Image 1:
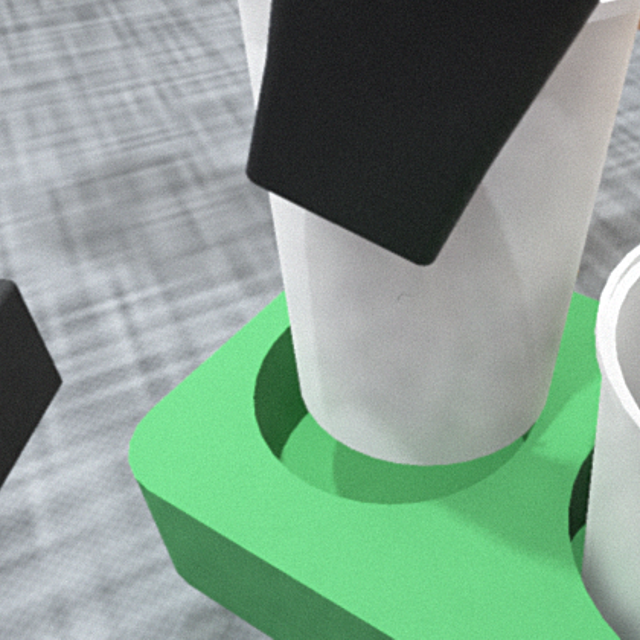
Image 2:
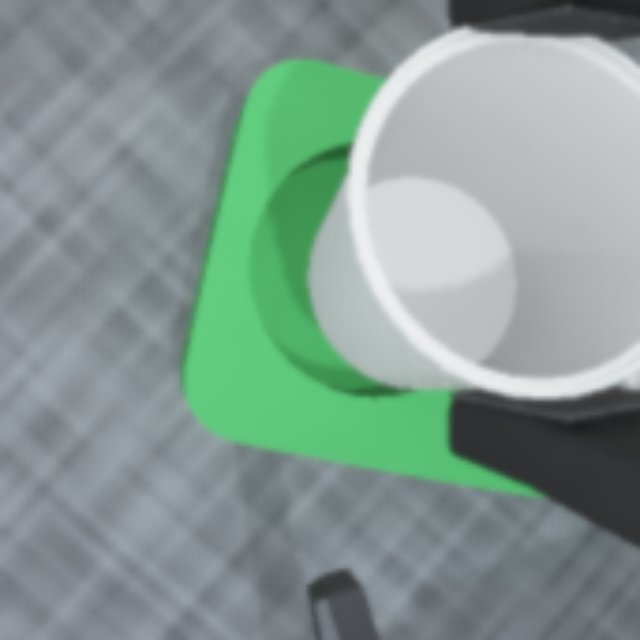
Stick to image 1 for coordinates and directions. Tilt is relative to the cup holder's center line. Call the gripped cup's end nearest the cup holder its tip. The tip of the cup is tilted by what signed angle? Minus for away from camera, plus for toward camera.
+6.5°

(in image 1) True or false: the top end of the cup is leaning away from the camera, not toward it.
True

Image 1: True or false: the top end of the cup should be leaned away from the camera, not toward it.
False

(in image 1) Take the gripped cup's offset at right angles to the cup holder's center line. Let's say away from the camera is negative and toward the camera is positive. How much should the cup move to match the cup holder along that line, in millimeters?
-5 mm

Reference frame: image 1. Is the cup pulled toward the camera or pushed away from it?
pulled

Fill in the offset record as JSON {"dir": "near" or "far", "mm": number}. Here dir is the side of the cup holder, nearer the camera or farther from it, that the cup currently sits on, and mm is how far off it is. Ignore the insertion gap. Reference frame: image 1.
{"dir": "near", "mm": 5}

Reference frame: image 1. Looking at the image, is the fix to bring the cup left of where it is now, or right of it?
The fix is to bring it left.

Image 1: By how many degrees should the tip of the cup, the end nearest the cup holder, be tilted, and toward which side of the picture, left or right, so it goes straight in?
2.9° to the right

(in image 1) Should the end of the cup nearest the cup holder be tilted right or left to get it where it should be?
right
